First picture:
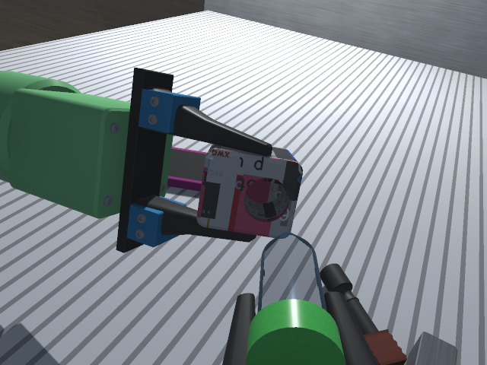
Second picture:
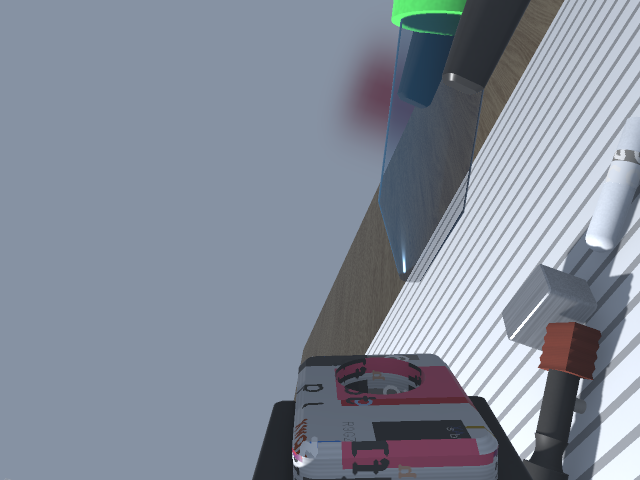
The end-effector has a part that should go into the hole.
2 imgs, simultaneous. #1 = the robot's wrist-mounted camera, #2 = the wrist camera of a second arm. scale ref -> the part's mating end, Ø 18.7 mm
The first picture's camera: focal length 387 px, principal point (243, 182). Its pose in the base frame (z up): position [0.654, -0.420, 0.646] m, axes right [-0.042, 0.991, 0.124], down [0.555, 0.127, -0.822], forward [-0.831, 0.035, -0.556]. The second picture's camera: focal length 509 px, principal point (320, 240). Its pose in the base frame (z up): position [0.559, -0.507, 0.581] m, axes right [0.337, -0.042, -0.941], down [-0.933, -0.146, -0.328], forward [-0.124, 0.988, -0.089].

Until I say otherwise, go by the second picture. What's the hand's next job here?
Swing the part's rear end 7.4° to the left and 2.7° away from the viewer, pivoting on its leading end. Move the part 7 mm to the left and 9 mm toward the viewer. Then guide it straight in.
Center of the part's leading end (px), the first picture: (287, 236)
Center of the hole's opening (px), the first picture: (266, 200)
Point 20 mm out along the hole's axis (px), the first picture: (270, 214)
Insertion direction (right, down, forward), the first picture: [-0.01, -0.22, 0.97]
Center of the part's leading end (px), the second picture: (410, 279)
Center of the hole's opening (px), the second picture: (379, 374)
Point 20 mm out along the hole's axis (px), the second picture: (379, 283)
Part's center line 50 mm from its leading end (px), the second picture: (443, 46)
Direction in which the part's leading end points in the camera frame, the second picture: [-0.10, 0.97, 0.21]
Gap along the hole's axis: 19 mm
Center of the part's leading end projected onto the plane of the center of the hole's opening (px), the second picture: (409, 358)
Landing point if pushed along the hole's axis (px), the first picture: (282, 221)
